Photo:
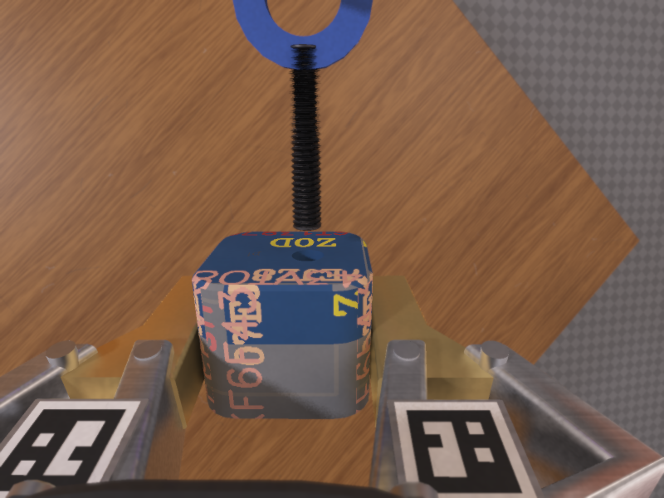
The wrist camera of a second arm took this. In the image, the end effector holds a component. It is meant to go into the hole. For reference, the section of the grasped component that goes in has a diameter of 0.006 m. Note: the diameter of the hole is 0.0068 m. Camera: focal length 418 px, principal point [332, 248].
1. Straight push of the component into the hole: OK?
Yes. It's lined up and straight, so slide it straight in.

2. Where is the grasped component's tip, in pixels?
[307, 226]

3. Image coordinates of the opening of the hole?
[308, 255]

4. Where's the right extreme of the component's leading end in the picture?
[321, 226]

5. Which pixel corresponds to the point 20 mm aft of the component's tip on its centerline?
[305, 124]

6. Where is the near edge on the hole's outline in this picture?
[308, 261]

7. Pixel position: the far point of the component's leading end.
[307, 222]

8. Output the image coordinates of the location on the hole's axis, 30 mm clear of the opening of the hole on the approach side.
[304, 103]

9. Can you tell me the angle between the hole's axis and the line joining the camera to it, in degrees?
69.5

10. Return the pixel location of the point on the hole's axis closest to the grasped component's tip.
[307, 226]

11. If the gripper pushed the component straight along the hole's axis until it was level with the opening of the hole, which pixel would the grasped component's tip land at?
[307, 255]

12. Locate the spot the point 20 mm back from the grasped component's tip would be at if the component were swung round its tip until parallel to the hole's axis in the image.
[304, 124]

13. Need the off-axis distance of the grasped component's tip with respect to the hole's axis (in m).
0.0002
